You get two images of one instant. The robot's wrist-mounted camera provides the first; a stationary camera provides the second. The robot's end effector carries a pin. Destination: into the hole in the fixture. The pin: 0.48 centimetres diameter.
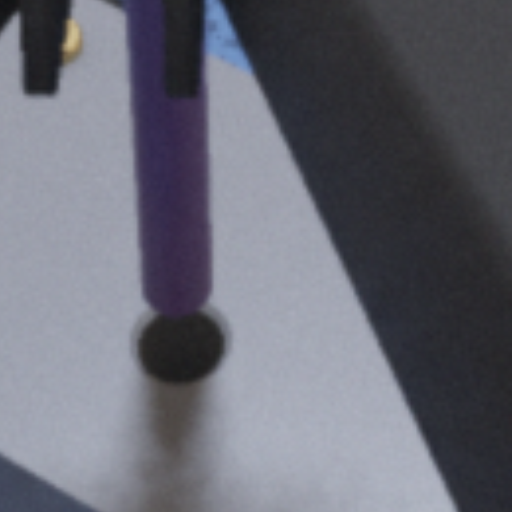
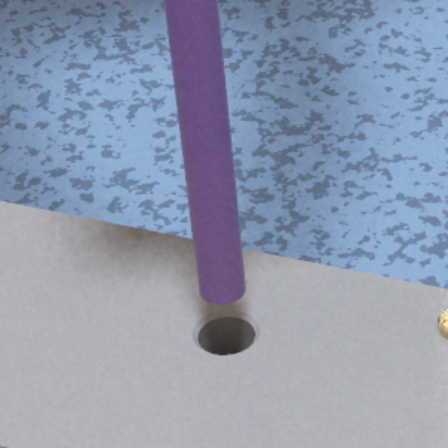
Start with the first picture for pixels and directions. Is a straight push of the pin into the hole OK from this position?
Yes. It's lined up and straight, so push it straight in.
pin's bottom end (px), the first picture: [177, 285]
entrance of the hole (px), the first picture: [180, 341]
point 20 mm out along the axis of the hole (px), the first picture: [172, 154]
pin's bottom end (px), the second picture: [222, 288]
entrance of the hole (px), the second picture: [226, 332]
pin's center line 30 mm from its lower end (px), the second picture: [195, 39]
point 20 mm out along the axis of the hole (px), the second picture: [209, 178]
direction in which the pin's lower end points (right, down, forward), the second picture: [0.05, 0.74, 0.68]
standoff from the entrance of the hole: 6.0 mm
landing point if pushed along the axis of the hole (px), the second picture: [227, 333]
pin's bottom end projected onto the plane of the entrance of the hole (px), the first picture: [179, 339]
